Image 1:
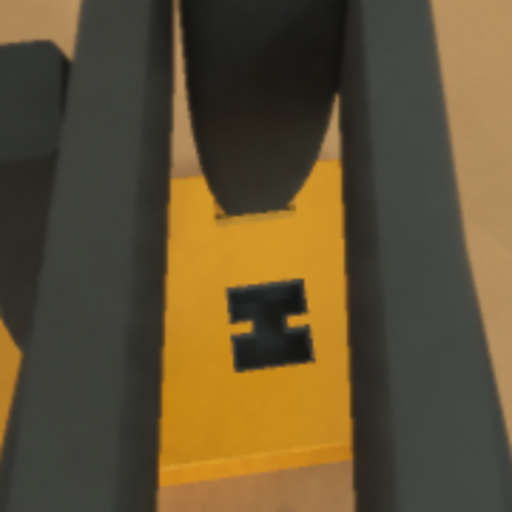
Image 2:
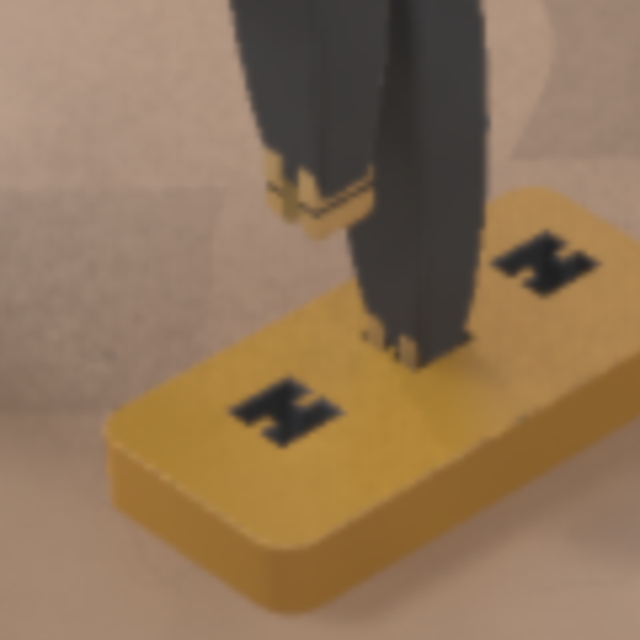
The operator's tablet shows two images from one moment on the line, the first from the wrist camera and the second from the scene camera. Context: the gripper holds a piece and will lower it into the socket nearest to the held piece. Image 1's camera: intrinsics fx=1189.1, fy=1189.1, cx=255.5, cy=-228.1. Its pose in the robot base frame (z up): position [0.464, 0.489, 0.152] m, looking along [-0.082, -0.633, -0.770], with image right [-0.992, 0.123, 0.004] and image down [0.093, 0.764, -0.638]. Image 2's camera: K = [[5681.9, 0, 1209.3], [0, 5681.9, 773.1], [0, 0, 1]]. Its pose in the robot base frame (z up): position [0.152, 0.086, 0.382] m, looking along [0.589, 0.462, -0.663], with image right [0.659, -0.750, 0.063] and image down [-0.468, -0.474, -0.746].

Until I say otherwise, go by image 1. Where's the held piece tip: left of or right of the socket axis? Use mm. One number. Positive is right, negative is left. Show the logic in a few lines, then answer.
Tip at (250, 188), socket at (269, 324)
Gap along the axis ≈ 27.3 mm
Pushed straight in, it lands at (250, 276)
Its miss has a component of 20.2 px left
Scale that way ≈ 8.8 px/mm
Offset = 20.2 / 8.8 = 2.3 mm
Answer: -2.3
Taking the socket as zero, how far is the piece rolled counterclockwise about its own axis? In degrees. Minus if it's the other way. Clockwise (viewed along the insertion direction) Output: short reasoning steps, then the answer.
Across its tip, its midline runs from (220, 192) to (280, 185)
Matched to the socket, that would run from (220, 192) to (280, 185)
So it's rolled about 0°
Answer: 0
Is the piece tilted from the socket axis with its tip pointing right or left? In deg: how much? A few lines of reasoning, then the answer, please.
Tip at (250, 188)
30 mm back along its center line: (253, 46)
If it were straight, that would be at (250, 46)
The difference has a component of 2.9 px right
At about 12.84 px/mm, that's 2.9 / 12.84 = 0.2 mm
Its top leans asin(0.2 / 30) = 0° that way
Answer: 0°
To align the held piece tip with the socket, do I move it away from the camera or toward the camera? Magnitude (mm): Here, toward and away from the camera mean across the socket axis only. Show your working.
Image 1: tip at (250, 188), socket at (269, 324)
Image 2: tip at (320, 217), socket at (285, 411)
Let g be the gap along the axis, d the offset away from image 1's camera, and s the offset to the right in image 1
s ≈ -2.3 mm
In image 1 it looks 11.8 mm out along the axis: 0.26 g + 0.97 d + 0.03 s = 11.8
In image 2 it looks 19.5 mm out along the axis: 0.79 g - 0.53 d - 0.32 s = 19.5
Solving: g = 27.1 mm, d = 5.0 mm
Answer: Toward, 5.0 mm
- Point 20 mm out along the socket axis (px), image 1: (272, 267)
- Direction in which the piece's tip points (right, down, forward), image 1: [-0.01, 0.64, 0.77]
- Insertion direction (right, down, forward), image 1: [0.00, 0.64, 0.77]
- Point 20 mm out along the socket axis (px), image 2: (276, 258)
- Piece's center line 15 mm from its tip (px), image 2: (313, 95)
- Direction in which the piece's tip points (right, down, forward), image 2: [-0.06, 0.74, 0.67]
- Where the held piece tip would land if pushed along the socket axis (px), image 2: (331, 428)
